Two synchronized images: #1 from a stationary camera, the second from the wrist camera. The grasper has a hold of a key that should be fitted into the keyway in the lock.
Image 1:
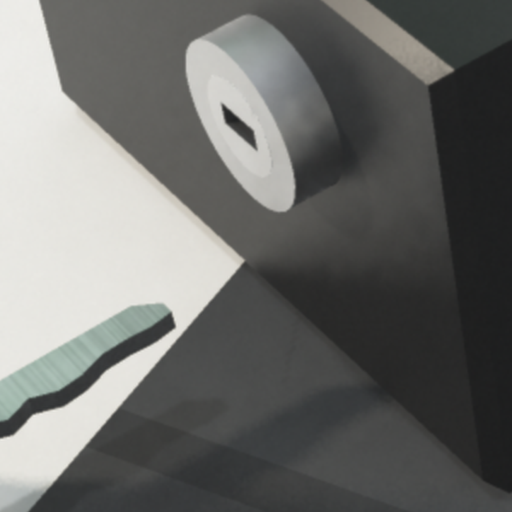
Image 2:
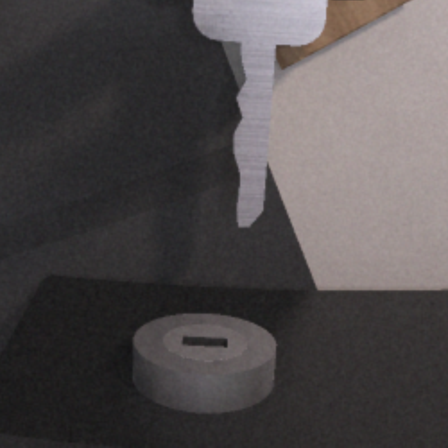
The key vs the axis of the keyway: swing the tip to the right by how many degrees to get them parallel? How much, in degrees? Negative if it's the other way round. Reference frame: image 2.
+1

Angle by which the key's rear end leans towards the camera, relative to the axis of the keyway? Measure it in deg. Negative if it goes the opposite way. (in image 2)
-2

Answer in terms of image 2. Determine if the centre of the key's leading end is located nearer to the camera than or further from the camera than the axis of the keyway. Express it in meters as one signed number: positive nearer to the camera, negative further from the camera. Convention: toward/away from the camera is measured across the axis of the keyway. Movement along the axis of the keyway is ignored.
-0.026

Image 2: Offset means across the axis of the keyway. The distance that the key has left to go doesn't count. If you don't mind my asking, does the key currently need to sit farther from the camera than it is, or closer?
closer
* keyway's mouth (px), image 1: (239, 126)
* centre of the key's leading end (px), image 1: (169, 315)
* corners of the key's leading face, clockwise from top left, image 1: (163, 302), (171, 311), (176, 327), (168, 319)
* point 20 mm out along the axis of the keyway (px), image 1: (78, 212)
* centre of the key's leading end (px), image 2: (243, 224)
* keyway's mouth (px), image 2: (205, 341)
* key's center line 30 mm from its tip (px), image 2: (256, 50)
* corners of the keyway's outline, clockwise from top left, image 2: (182, 336), (227, 338), (227, 347), (181, 345)
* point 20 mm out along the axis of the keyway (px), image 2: (211, 213)
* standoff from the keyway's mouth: 0.010 m
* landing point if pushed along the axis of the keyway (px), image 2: (239, 279)
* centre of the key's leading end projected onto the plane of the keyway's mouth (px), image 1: (246, 272)

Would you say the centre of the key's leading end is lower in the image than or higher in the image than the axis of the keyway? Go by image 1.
lower
